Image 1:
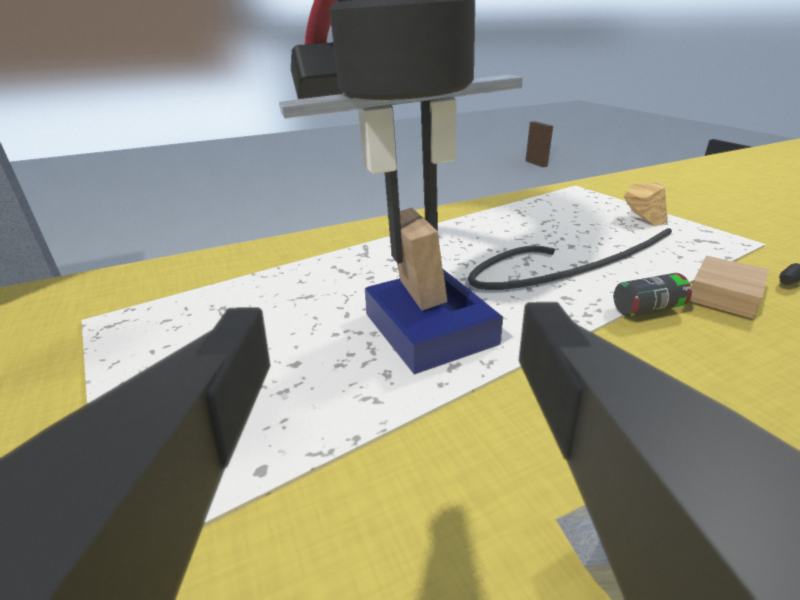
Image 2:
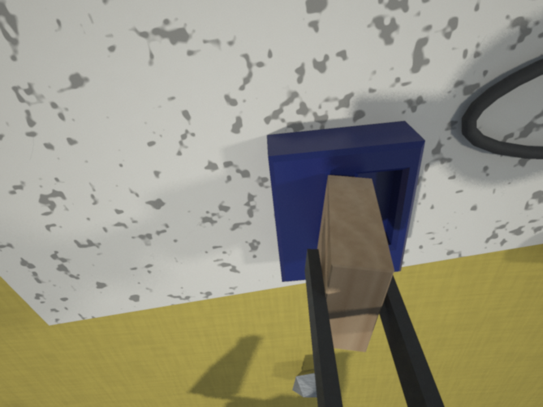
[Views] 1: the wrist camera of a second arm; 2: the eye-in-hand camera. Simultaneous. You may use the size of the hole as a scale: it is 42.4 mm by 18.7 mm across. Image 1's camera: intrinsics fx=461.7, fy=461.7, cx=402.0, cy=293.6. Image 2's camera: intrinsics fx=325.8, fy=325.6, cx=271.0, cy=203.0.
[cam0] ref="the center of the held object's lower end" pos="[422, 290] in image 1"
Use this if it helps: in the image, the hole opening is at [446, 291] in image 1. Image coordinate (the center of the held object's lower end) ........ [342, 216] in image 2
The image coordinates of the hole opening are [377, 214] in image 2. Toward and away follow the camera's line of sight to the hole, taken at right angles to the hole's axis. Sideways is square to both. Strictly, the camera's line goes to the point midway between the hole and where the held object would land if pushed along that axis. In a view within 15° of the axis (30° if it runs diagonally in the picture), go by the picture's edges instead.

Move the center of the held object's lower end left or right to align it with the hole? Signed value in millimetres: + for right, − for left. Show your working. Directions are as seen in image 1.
Leading end at [422, 290], hole at [446, 291]
Gap along the axis ≈ 3.1 mm
Pushed straight in, it lands at [422, 294]
Its miss has a component of 24.1 px left
Scale that way ≈ 1.49 px/mm
Offset = 24.1 / 1.49 = 16.2 mm
So: 16.2
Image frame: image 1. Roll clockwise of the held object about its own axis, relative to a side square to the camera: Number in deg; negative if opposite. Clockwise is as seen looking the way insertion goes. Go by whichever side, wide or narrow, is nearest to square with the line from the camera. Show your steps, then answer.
Across its leading end, its midline runs from [411, 294] to [433, 286]
Square to the camera, that would run from [410, 292] to [434, 288]
So it's rolled about 17° counterclockwise
So: -17
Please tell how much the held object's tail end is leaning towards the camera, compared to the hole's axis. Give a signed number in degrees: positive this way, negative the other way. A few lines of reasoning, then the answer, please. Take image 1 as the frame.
If it were straight, the held object would be seen about 60° from end-on
It's seen about 56° from end-on
Its tail end leans 60 - 56 = 4° towards the camera, so its leading end points away from the camera
So: 4
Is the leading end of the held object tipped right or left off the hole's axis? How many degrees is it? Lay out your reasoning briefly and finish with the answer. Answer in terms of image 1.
Leading end at [422, 290]
50 mm back along its center line: [411, 223]
If it were straight, that would be at [422, 219]
The difference has a component of 11.1 px left
At about 1.65 px/mm, that's 11.1 / 1.65 = 6.7 mm
Its tail end leans asin(6.7 / 50) = 8° that way, so its leading end points right
So: Right, 8°
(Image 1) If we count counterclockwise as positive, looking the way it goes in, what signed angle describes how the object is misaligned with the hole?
-7°
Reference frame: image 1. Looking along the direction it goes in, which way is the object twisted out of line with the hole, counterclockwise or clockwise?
It's twisted 7° clockwise out of line.
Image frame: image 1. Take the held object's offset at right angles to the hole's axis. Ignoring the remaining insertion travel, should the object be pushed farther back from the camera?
Yes.
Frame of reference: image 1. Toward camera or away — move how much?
5.5 mm away from the camera.
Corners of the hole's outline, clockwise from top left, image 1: [419, 280], [442, 274], [476, 302], [451, 309]
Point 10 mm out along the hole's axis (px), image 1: [447, 278]
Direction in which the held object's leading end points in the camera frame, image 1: [0.16, 0.81, 0.56]
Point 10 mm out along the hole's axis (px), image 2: [384, 228]
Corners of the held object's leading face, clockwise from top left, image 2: [329, 175], [370, 179], [353, 251], [318, 247]
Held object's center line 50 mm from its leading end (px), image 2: [350, 312]
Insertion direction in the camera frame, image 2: [-0.03, -0.57, 0.82]
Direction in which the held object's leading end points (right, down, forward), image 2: [0.12, -0.57, 0.81]
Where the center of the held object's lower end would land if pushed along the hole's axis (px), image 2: [340, 212]
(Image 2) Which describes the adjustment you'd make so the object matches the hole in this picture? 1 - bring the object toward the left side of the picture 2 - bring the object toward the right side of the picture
2
